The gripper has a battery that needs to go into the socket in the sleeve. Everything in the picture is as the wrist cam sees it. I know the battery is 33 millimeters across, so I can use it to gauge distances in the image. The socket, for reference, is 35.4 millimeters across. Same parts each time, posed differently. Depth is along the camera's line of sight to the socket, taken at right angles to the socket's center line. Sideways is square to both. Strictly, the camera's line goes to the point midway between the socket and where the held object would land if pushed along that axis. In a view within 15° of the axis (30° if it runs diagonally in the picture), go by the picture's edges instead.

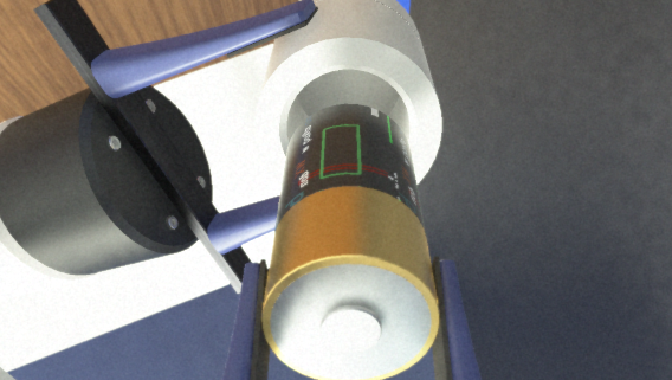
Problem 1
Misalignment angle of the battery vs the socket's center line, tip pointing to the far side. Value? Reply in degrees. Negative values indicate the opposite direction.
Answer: 0

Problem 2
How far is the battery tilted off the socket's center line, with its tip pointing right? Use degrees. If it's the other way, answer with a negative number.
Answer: 0

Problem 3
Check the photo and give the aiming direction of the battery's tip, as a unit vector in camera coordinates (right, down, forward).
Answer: [-0.01, -0.66, 0.75]

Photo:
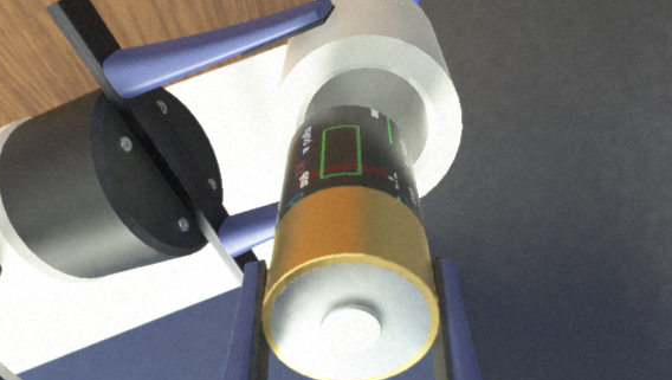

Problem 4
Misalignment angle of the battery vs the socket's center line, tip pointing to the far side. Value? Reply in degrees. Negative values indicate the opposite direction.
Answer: 0

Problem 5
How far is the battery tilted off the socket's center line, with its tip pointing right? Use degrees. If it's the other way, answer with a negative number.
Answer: 0

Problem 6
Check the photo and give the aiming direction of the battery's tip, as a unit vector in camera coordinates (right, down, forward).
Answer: [-0.01, -0.66, 0.75]

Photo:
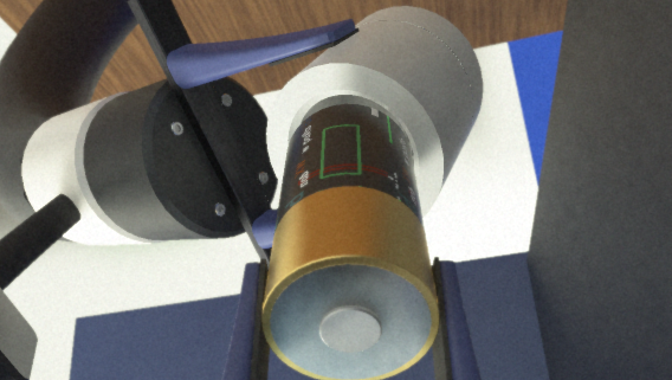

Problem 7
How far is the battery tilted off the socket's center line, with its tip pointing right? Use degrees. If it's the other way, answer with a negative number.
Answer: -18

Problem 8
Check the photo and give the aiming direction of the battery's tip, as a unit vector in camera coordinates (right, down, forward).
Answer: [-0.01, -0.66, 0.75]

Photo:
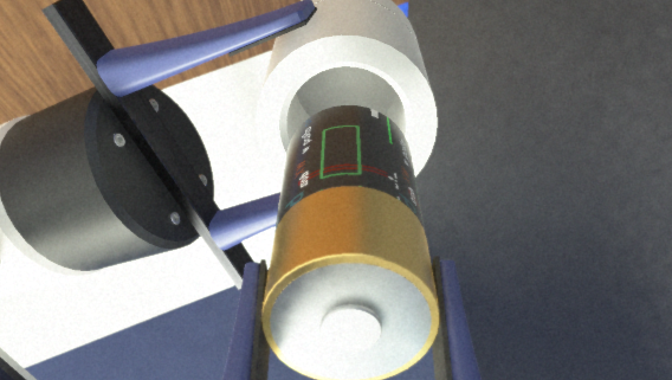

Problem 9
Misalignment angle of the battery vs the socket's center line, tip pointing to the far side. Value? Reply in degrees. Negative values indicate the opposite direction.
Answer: 0

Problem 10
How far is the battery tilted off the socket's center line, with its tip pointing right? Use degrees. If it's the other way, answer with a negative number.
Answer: 0

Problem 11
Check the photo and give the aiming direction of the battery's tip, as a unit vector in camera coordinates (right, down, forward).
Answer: [-0.01, -0.66, 0.75]

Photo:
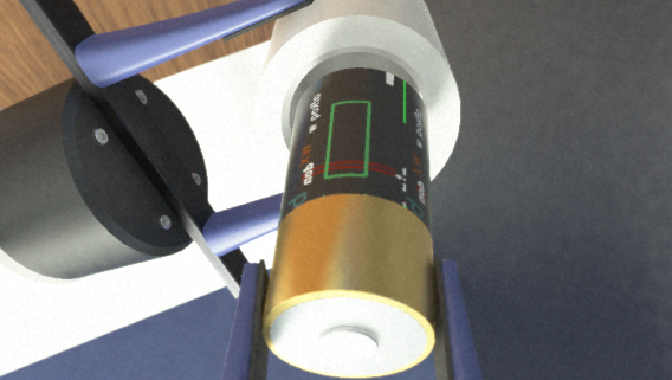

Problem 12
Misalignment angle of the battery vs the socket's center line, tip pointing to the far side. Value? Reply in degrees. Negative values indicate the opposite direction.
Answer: -15

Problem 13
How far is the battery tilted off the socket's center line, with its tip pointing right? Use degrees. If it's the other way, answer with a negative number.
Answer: 5

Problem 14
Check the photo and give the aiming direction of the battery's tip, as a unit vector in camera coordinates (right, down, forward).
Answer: [0.05, -0.83, 0.55]

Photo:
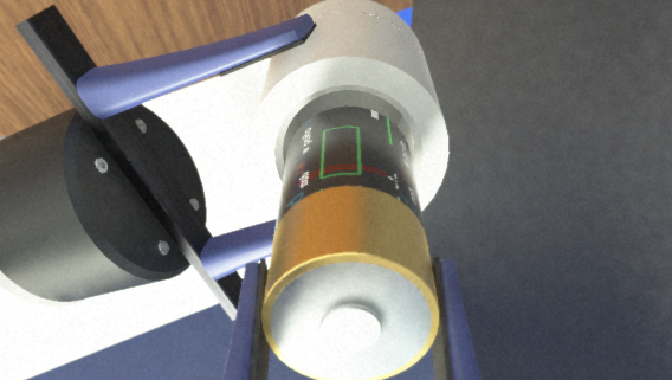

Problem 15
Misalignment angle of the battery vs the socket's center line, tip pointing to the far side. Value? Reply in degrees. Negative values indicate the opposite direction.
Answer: 0

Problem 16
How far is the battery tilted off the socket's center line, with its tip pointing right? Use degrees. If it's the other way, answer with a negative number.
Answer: 0

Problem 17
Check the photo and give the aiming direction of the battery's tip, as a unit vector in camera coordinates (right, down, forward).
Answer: [-0.01, -0.65, 0.76]

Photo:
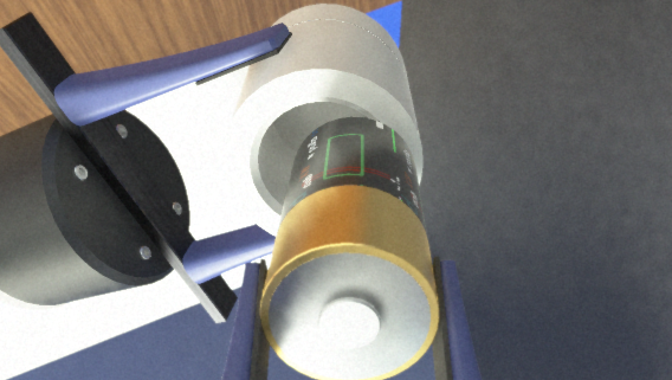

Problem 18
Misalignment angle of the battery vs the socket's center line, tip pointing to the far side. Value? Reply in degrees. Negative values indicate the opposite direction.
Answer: 5

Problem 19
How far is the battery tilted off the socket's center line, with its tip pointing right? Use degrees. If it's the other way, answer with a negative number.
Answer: 2

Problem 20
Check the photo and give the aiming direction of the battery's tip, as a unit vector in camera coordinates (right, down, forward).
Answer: [0.02, -0.60, 0.80]
